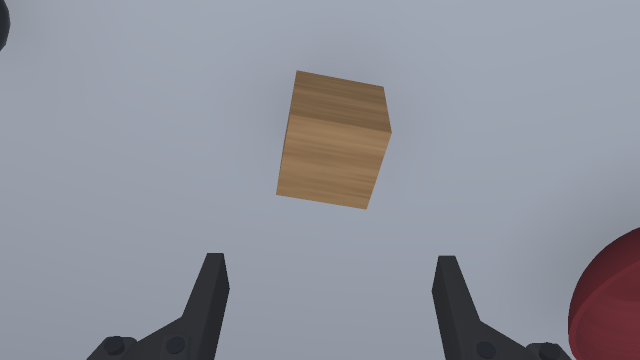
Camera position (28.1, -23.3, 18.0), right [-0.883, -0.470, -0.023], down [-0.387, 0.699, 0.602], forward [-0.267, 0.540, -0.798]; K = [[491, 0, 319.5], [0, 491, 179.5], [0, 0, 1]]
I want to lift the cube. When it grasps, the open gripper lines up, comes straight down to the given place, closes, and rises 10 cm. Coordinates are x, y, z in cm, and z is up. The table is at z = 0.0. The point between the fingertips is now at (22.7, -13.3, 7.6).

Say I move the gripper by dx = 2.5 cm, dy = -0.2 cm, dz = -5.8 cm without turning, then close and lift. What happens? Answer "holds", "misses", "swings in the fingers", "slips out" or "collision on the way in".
collision on the way in

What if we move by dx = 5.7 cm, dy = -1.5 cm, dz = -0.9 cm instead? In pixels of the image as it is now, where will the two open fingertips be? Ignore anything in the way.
(60, 144) and (291, 145)
